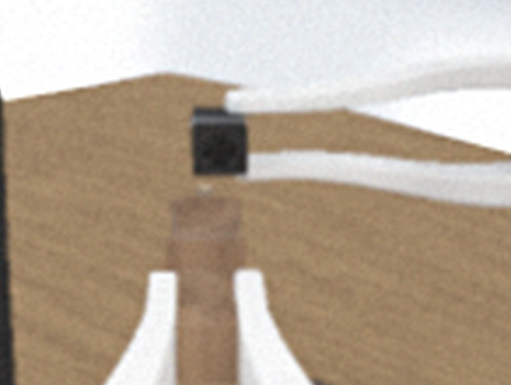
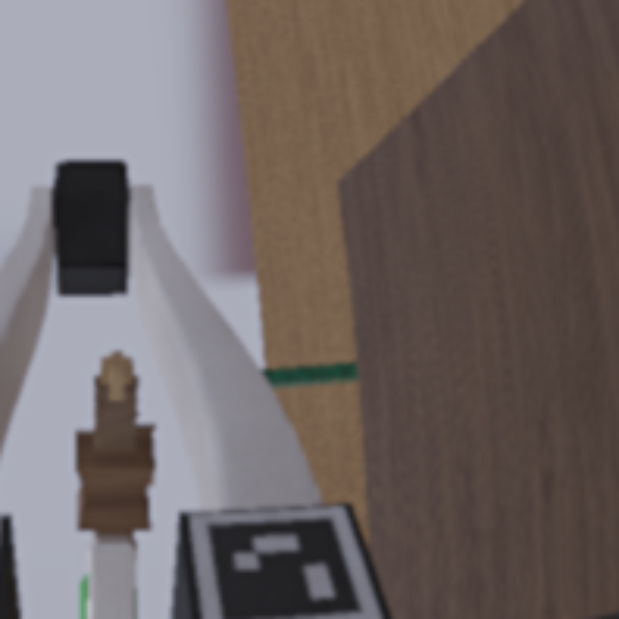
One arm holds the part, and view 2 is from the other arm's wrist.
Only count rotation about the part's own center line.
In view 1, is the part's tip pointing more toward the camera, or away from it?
away
